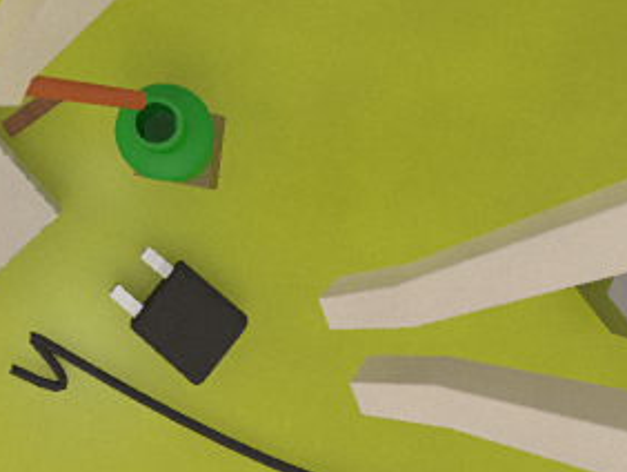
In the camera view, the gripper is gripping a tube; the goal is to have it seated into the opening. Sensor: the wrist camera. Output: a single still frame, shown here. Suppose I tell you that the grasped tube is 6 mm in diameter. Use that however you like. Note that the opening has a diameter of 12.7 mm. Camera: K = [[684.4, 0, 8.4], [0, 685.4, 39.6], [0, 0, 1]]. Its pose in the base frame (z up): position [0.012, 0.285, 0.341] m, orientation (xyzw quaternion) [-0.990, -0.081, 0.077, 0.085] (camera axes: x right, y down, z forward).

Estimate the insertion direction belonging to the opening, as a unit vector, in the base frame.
[0.14, 0.00, -0.99]
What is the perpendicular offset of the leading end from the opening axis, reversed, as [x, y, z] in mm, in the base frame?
[5.8, -5.9, 0.8]
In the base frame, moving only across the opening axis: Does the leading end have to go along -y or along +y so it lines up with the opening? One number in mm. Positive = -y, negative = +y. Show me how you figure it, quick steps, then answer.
Move right ≈ 4.7 mm, along [0.97, 0.18, 0.14]
Move down in the image ≈ 6.9 mm, along [0.18, -0.98, 0.03]
y: 4.7 × 0.18 + 6.9 × -0.98 = -5.9 mm
Answer: 5.9
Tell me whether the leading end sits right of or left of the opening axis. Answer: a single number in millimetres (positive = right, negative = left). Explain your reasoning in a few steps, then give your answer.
Leading end at (139, 100), opening at (156, 122)
Gap along the axis ≈ 2.5 mm
Pushed straight in, it lands at (140, 101)
Its miss has a component of 15.1 px left
Scale that way ≈ 3.25 px/mm
Offset = 15.1 / 3.25 = 4.6 mm
Answer: -4.6
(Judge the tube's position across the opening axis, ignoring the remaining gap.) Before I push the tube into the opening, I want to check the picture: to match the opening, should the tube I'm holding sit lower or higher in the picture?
lower
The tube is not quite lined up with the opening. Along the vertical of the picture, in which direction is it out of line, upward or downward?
Upward
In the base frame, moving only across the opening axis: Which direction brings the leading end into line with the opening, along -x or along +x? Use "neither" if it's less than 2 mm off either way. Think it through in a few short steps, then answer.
Move right ≈ 4.7 mm, along [0.97, 0.18, 0.14]
Move down in the image ≈ 6.9 mm, along [0.18, -0.98, 0.03]
x: 4.7 × 0.97 + 6.9 × 0.18 = 5.8 mm
Answer: +x
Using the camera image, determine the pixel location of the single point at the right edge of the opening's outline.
(177, 122)
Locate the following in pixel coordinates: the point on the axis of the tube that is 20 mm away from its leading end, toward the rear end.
(95, 94)
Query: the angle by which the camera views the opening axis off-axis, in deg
7
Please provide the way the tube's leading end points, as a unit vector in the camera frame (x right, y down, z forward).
[0.76, 0.14, 0.63]
